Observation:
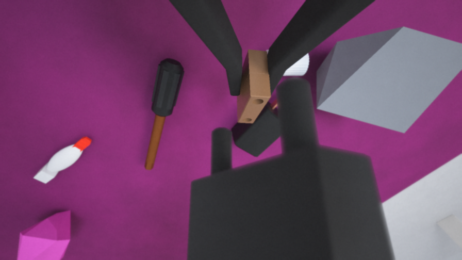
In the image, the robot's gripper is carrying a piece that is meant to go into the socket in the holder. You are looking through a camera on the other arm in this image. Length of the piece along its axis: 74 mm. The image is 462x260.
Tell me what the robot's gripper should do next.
Twist the piece 21° counterclockwise, as seen from its tail end. Move the piece 0.9 mm right and 57.4 mm away from the camera. Then push it straight in.

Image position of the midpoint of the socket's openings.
(252, 111)

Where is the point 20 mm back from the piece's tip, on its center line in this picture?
(254, 238)

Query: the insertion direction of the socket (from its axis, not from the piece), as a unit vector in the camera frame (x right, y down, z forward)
[-0.01, -0.94, 0.33]

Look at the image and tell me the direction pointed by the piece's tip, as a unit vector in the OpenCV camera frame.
[-0.01, -0.94, 0.33]

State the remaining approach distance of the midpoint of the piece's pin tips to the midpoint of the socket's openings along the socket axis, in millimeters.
27.0 mm

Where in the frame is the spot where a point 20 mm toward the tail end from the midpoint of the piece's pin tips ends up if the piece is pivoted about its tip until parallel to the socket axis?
(254, 238)

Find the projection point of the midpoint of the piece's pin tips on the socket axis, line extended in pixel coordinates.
(254, 167)

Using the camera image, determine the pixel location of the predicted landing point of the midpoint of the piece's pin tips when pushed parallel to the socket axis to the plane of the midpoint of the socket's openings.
(243, 0)

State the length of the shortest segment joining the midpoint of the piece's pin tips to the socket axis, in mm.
57.4 mm
